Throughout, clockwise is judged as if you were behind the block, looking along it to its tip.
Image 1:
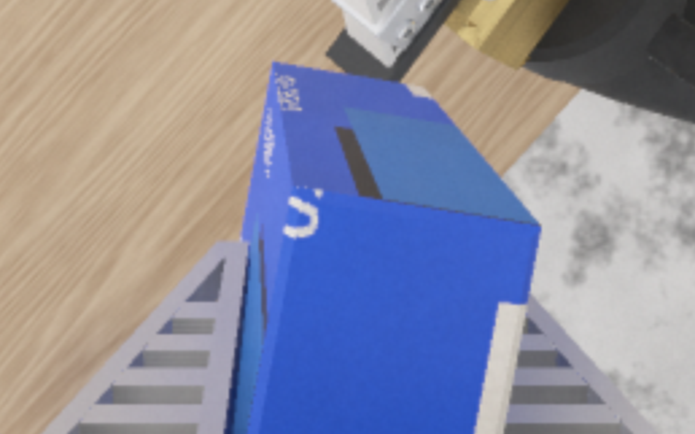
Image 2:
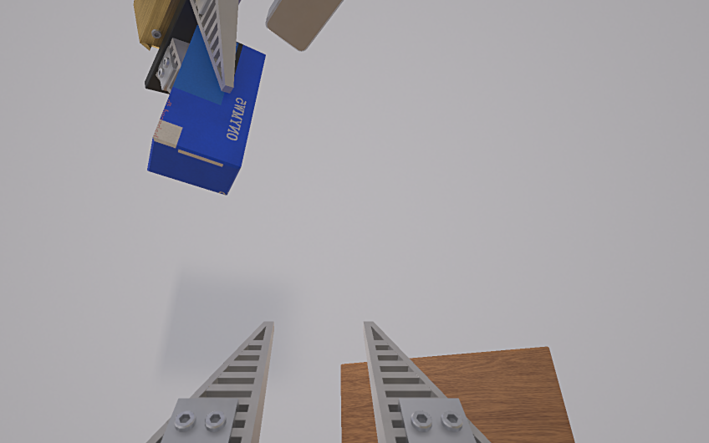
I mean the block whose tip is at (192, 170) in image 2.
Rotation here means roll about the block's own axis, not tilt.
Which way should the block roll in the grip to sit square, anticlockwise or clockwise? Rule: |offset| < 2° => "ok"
Anticlockwise
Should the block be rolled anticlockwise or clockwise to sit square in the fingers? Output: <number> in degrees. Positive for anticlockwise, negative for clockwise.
+10
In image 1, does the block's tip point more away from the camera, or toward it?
Away
